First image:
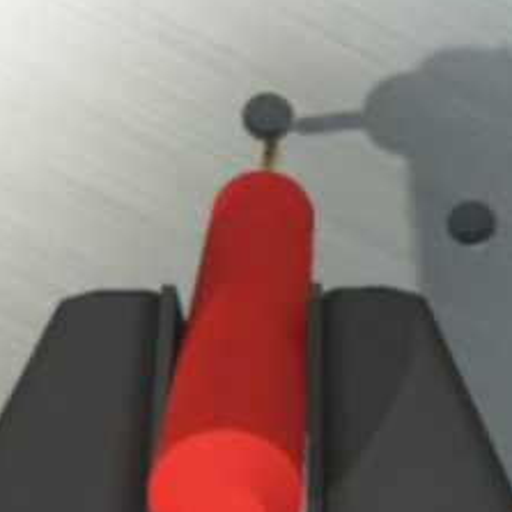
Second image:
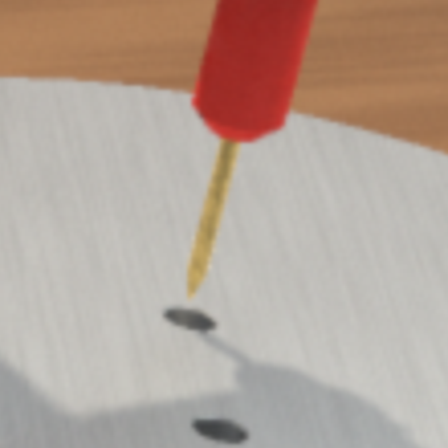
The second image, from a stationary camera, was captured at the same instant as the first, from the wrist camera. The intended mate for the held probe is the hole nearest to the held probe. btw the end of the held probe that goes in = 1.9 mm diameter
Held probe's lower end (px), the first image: (273, 137)
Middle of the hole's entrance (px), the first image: (268, 118)
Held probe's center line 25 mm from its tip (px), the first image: (258, 247)
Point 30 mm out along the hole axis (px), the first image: (248, 248)
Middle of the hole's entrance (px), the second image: (190, 317)
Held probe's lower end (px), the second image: (189, 299)
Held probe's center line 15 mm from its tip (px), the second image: (227, 155)
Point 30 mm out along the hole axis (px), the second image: (266, 26)
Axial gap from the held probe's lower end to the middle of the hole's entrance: 2.3 mm
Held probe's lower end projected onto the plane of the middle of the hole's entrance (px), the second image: (183, 321)
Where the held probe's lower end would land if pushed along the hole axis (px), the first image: (274, 129)
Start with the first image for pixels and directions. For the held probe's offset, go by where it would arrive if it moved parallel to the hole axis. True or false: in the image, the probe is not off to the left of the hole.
True
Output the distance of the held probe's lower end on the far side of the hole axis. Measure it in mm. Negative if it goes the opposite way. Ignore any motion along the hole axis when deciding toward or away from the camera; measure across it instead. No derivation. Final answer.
1.1
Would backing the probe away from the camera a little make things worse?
Yes
